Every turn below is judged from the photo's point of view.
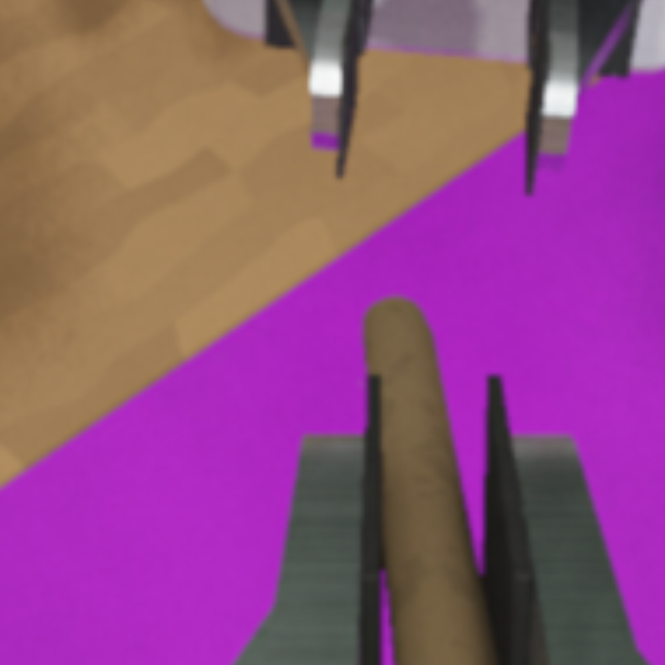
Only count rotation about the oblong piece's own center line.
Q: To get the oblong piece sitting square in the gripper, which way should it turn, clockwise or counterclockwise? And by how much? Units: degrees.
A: clockwise, 22.2 deg
